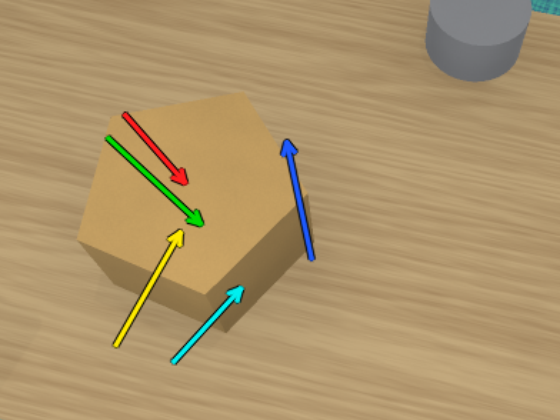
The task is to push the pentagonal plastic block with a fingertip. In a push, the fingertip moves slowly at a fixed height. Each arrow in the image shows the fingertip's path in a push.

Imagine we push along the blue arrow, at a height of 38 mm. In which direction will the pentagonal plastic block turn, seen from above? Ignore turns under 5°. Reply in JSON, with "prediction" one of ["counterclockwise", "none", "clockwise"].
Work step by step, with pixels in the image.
The push goes from [311, 258] to [286, 142].
In the image, it goes mostly up.
The center of mass is at [200, 210]. Projected to the push's height, it's at [191, 189].
The push's line passes right of the center of mass.
Pushing up, right of the center of mass, turns it counterclockwise.
Answer: {"prediction": "counterclockwise"}
